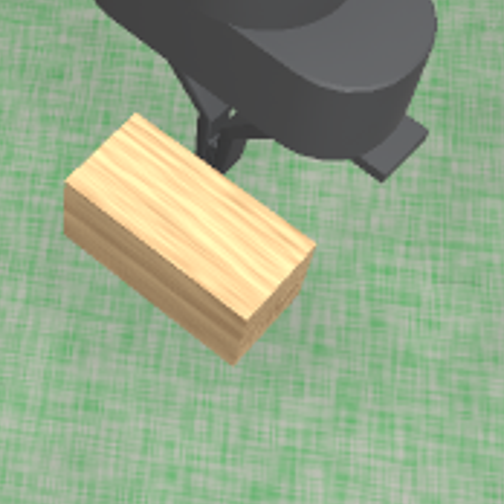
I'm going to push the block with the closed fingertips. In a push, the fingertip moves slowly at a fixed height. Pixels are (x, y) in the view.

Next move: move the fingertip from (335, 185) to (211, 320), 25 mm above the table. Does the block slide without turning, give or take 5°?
No.
